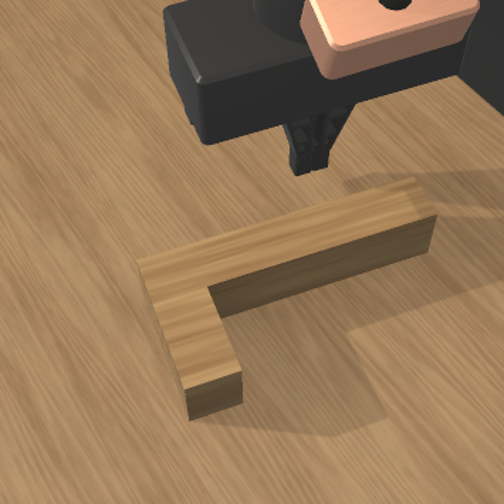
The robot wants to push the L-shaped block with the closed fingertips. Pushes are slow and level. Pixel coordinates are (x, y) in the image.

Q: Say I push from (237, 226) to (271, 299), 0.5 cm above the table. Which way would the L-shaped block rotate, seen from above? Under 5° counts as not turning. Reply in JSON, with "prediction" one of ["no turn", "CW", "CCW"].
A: {"prediction": "no turn"}
